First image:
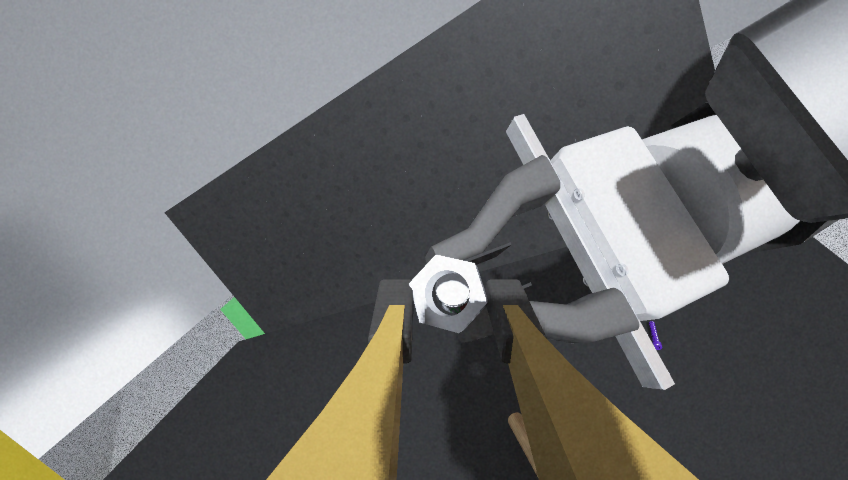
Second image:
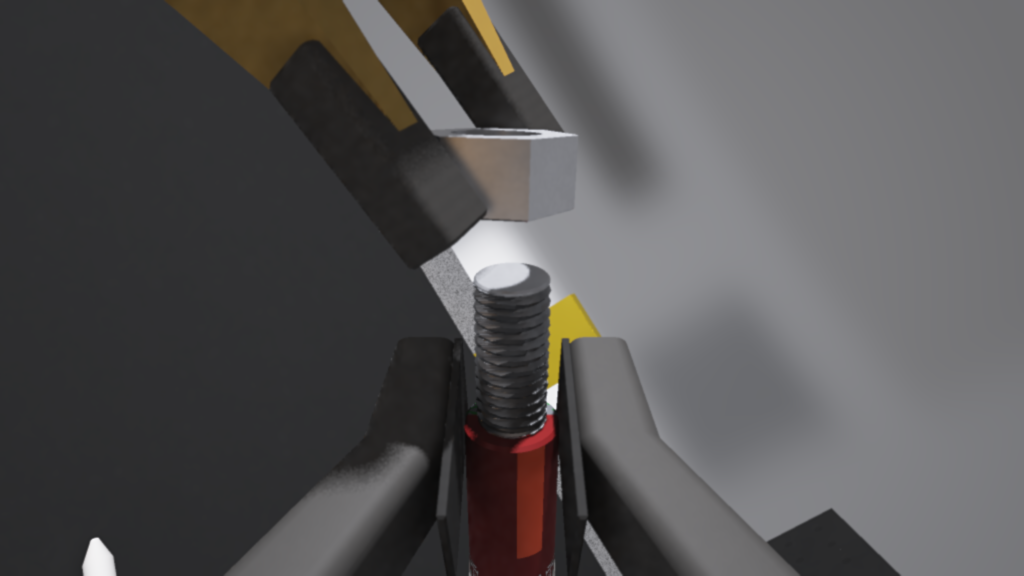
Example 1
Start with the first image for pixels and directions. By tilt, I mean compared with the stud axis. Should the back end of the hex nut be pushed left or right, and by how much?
Right, 6°
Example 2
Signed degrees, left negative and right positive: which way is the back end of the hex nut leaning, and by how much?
-6°
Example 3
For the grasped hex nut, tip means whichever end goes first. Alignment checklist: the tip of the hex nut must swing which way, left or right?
left
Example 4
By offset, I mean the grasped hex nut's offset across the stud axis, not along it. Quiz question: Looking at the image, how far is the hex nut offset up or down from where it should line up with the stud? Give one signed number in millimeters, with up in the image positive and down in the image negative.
-2.3 mm
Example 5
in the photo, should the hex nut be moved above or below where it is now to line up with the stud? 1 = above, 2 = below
1
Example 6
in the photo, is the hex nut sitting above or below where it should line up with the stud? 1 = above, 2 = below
2
